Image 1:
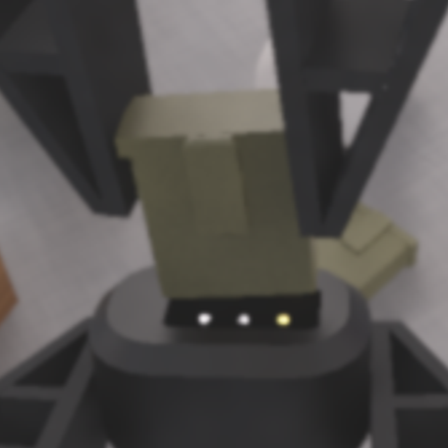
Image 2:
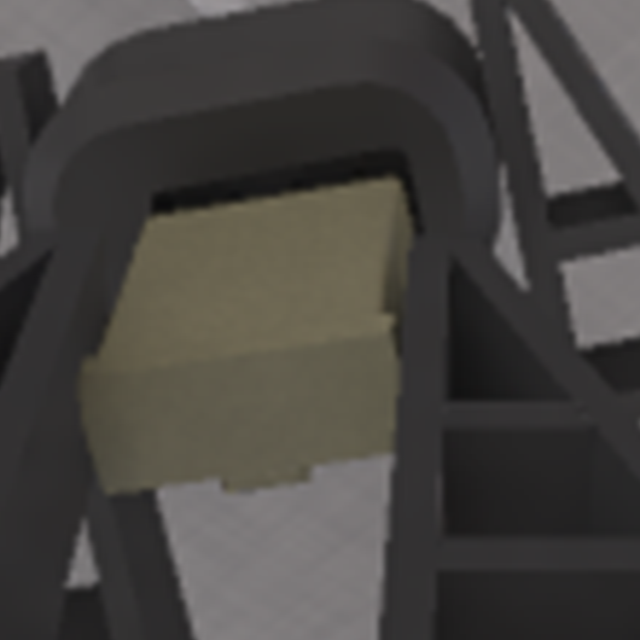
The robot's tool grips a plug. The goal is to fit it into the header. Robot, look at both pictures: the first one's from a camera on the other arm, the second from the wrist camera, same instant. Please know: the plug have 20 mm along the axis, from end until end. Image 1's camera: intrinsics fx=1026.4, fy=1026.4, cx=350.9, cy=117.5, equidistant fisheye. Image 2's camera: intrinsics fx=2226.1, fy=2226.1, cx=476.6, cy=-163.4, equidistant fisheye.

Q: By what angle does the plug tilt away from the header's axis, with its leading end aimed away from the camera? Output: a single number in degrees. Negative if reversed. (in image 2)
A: -8
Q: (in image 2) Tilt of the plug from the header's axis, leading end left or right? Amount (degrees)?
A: 0 deg
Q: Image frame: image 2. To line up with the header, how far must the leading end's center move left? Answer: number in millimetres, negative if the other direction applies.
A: 0.0
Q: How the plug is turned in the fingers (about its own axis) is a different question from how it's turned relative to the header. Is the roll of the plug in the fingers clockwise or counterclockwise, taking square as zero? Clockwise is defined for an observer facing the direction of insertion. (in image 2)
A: Counterclockwise
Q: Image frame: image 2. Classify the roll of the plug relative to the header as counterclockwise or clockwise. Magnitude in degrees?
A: 0 deg
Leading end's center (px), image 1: (241, 275)
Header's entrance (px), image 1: (243, 307)
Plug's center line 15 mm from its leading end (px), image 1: (220, 154)
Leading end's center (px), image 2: (283, 246)
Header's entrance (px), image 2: (288, 224)
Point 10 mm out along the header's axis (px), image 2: (275, 280)
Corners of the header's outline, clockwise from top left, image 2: (146, 193), (404, 144), (429, 255), (174, 302)
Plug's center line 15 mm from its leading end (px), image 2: (254, 371)
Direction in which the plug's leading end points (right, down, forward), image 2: [0.03, -0.28, 0.96]
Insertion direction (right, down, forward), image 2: [-0.01, -0.15, 0.99]
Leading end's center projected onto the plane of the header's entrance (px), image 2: (288, 224)
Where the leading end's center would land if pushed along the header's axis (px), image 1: (243, 307)
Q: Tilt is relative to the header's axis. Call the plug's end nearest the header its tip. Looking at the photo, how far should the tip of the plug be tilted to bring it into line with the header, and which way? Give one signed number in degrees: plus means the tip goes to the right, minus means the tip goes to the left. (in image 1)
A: -4°
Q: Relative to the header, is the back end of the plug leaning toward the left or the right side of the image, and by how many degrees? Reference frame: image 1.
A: Toward the left side, 4 degrees
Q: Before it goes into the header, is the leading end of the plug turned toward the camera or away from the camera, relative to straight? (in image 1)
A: away
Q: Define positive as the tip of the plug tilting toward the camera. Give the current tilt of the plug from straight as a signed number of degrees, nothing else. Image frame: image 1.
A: -7
